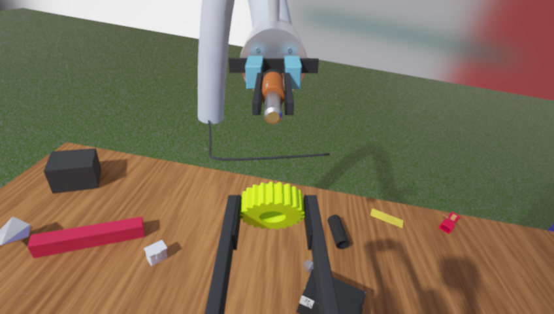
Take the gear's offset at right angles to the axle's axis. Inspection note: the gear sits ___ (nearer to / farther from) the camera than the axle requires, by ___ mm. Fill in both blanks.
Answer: Farther from, 14 mm

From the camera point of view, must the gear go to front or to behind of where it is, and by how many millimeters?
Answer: To front, 14 mm

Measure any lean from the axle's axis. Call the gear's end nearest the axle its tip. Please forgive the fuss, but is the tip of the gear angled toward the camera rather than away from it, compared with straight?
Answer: Yes
